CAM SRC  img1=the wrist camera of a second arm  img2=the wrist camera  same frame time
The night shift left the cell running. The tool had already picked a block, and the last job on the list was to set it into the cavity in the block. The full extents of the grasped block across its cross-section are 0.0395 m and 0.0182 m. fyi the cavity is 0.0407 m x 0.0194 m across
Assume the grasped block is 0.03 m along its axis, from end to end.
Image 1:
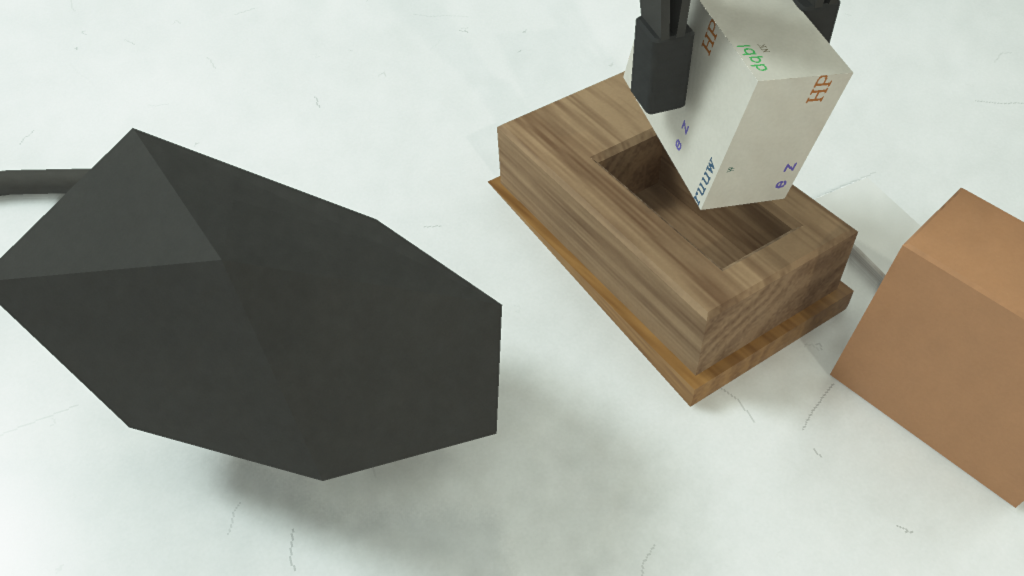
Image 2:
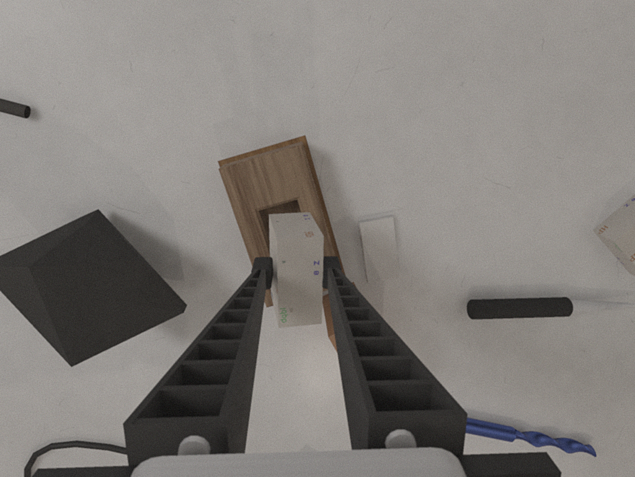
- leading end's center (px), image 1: (699, 134)
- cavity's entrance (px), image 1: (691, 189)
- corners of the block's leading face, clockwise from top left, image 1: (623, 77), (698, 70), (784, 198), (700, 210)
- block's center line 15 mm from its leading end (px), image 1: (724, 74)
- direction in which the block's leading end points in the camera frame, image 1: [-0.13, 0.62, 0.77]
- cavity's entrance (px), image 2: (290, 244)
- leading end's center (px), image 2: (289, 254)
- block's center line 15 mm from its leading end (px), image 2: (294, 268)
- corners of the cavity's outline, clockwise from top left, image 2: (258, 211), (297, 200), (320, 276), (283, 287)
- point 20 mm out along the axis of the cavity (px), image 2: (289, 257)
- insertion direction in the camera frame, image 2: [-0.05, -0.27, 0.96]
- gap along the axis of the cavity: 14.8 mm
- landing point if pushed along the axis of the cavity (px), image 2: (290, 244)
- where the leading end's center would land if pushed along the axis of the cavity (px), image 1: (691, 189)
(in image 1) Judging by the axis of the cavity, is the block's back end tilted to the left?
no
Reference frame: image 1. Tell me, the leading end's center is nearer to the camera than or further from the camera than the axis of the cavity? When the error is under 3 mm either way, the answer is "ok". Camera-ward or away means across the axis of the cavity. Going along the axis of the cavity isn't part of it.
ok
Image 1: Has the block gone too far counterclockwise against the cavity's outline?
No
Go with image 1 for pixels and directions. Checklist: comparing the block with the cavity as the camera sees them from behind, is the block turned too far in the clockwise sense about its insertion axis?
Yes
